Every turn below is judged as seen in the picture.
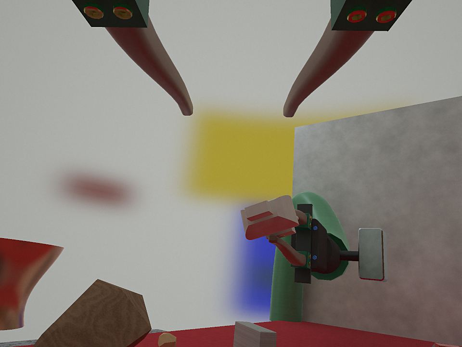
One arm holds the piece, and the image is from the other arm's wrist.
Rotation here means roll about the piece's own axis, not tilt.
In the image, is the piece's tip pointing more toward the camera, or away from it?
Toward

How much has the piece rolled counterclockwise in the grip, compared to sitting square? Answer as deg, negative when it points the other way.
18
